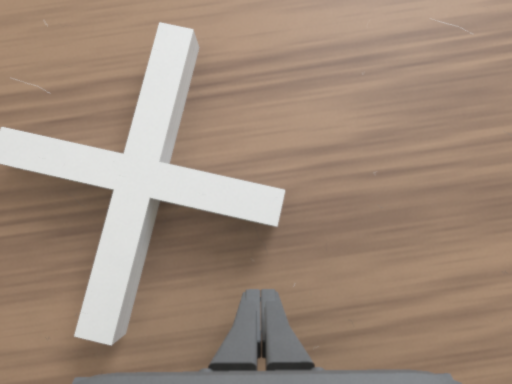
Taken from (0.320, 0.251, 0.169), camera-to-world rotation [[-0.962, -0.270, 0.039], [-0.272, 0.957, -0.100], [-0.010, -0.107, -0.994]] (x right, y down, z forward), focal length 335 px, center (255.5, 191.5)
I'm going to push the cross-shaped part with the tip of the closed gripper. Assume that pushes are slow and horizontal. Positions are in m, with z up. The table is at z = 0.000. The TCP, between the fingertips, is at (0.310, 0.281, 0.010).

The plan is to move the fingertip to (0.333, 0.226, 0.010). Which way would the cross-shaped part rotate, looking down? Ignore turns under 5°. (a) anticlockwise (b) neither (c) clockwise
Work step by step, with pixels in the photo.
The push goes from (260, 297) to (246, 169).
In the photo, it goes mostly up.
The center of mass is at (142, 178).
The push's line passes right of the center of mass.
Pushing up, right of the center of mass, turns it counterclockwise.
Answer: a

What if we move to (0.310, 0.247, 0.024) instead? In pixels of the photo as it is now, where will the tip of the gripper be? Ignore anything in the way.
(282, 225)

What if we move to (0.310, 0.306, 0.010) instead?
(245, 350)

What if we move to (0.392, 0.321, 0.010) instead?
(66, 332)
